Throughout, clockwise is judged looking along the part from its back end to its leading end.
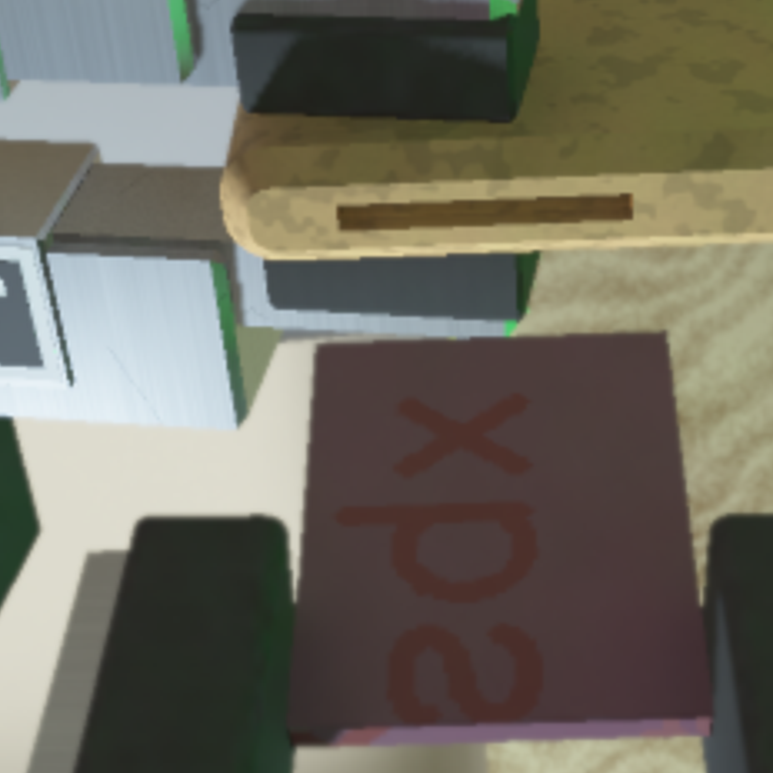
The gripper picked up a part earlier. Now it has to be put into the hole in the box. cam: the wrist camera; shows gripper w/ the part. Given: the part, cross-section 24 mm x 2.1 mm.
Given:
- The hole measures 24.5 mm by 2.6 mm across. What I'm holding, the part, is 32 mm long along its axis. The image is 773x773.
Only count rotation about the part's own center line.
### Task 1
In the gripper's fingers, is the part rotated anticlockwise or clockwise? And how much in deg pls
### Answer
2 degrees anticlockwise
